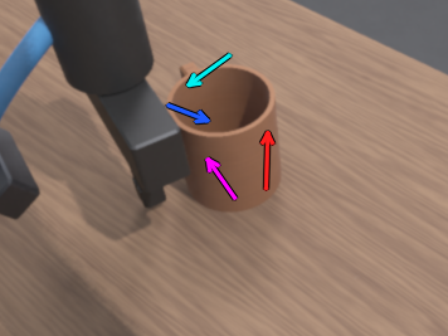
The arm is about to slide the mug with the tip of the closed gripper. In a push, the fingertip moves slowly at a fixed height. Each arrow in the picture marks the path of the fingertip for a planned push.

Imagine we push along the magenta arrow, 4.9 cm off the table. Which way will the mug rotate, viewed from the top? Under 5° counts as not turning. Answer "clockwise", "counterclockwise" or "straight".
clockwise
